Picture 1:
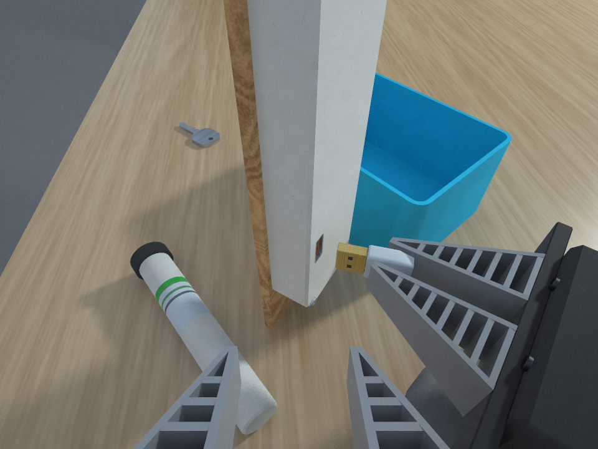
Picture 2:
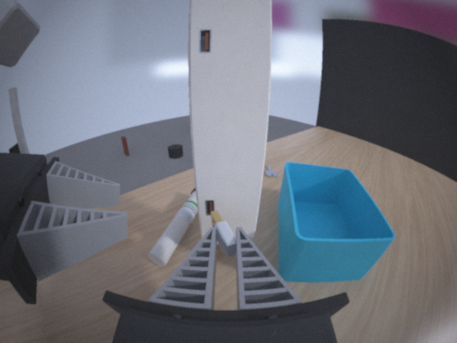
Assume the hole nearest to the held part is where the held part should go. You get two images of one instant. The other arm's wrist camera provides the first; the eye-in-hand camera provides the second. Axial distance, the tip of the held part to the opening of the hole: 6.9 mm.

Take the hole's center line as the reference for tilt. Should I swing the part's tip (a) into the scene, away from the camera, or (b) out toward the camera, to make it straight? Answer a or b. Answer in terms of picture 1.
a

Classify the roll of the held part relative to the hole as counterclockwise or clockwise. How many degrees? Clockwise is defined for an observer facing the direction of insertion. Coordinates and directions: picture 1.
counterclockwise, 1°

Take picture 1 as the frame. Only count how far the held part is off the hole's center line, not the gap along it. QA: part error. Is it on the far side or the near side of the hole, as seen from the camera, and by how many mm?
Far side, 3.8 mm

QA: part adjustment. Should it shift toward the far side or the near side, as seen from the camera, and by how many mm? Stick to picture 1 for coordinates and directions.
Near side, 3.8 mm

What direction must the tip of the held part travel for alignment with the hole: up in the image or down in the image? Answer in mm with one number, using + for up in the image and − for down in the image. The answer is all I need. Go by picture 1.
-0.5

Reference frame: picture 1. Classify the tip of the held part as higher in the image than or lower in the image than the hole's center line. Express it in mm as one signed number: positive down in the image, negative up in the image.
-0.5

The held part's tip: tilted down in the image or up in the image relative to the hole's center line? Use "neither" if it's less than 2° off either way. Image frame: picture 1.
down

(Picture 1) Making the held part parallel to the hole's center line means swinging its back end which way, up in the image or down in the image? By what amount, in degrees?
down, 14°
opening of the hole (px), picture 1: (319, 248)
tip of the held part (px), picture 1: (336, 255)
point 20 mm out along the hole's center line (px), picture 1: (364, 269)
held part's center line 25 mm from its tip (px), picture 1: (398, 267)
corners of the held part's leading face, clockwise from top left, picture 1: (338, 241), (336, 259), (334, 268), (336, 250)
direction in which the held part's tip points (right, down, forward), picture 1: [-0.97, -0.18, 0.17]
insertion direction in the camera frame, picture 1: [-0.85, -0.39, 0.35]
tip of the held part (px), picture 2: (214, 217)
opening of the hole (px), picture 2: (209, 208)
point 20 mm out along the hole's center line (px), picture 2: (210, 228)
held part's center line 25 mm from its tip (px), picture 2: (228, 244)
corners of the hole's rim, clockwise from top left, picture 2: (205, 201), (213, 200), (213, 214), (207, 214)
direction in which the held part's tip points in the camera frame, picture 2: [-0.38, -0.43, 0.82]
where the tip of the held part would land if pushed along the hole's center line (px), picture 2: (213, 210)
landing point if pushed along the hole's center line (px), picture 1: (321, 248)
